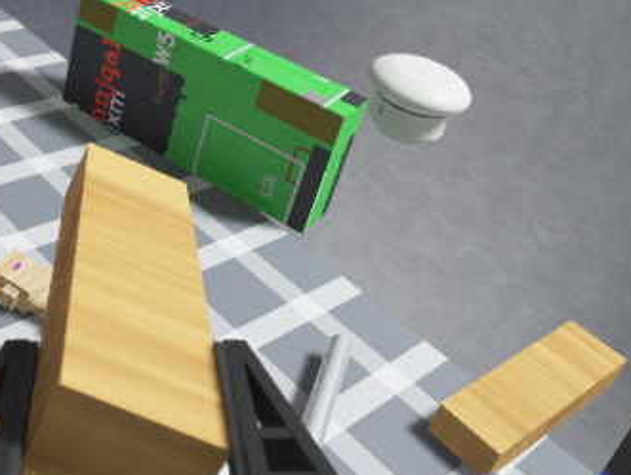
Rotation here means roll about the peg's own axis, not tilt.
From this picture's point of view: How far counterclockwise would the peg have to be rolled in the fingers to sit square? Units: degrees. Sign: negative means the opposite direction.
24
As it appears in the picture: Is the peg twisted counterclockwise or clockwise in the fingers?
clockwise
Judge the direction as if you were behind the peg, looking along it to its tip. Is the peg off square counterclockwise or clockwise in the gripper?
clockwise
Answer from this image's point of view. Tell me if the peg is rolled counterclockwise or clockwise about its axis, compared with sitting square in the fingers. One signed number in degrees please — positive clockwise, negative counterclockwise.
24
